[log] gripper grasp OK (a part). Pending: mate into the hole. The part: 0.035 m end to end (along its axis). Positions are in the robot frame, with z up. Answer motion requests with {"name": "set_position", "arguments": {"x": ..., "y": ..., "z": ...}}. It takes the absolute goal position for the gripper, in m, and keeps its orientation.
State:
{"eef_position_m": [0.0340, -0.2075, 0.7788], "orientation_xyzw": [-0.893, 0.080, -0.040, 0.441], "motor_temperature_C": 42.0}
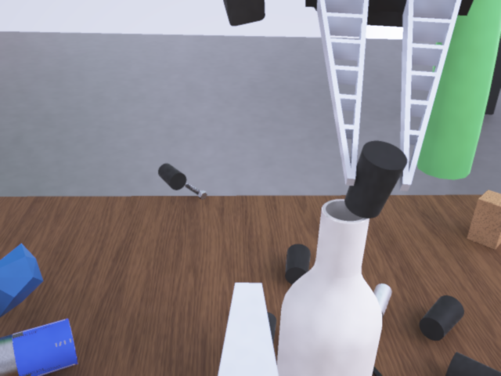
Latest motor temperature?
42.0 C
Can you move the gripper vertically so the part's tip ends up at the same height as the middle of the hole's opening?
{"name": "set_position", "arguments": {"x": 0.0340, "y": -0.2075, "z": 0.7748}}
